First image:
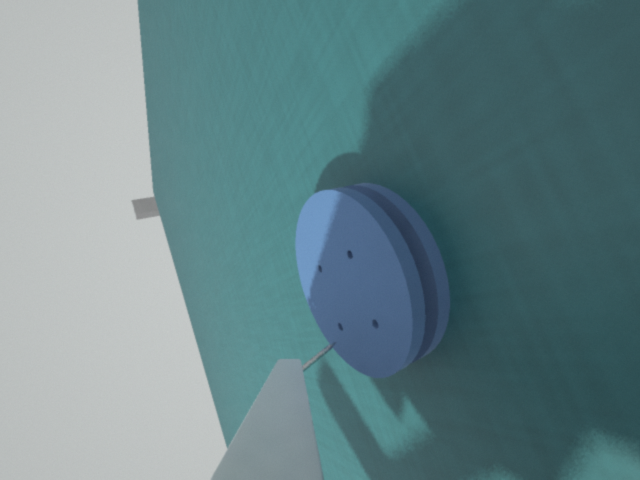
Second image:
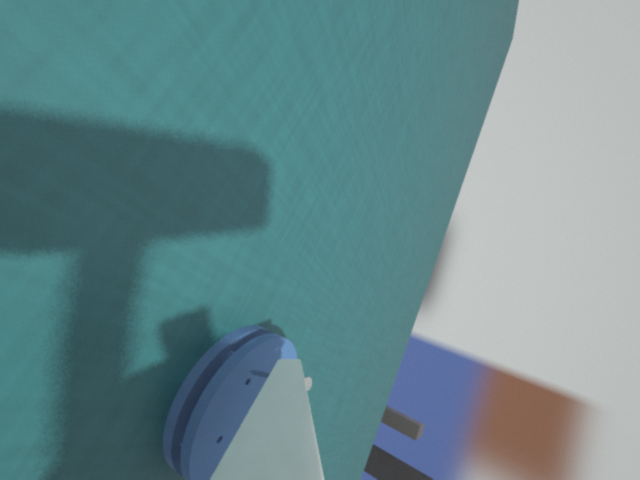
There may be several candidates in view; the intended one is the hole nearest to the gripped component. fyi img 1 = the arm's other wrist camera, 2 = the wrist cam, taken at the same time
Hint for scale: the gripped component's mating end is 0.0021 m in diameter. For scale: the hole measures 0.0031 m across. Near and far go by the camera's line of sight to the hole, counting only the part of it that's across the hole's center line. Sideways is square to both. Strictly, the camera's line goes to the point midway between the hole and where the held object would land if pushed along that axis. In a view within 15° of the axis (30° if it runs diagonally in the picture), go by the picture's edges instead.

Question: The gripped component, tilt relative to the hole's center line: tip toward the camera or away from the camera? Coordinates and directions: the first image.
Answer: toward

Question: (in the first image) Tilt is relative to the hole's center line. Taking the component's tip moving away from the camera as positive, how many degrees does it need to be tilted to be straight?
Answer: 16°

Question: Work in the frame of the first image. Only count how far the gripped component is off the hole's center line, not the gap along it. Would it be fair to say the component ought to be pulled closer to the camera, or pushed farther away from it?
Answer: pulled

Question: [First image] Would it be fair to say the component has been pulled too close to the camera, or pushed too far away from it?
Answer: pushed

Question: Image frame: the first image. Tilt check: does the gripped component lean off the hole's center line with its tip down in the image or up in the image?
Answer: up
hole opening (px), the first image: (340, 327)
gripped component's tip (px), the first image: (336, 341)
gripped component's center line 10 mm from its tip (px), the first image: (316, 358)
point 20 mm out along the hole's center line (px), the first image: (294, 347)
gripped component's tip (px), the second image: (249, 371)
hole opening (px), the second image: (248, 381)
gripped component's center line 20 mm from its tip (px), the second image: (284, 378)
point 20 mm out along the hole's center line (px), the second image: (285, 404)
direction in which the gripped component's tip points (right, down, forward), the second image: [-0.80, 0.10, 0.60]
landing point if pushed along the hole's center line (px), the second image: (247, 369)
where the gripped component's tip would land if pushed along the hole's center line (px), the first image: (339, 340)

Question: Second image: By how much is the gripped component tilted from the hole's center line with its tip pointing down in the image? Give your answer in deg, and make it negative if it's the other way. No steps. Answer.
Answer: 11

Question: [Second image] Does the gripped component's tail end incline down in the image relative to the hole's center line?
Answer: no
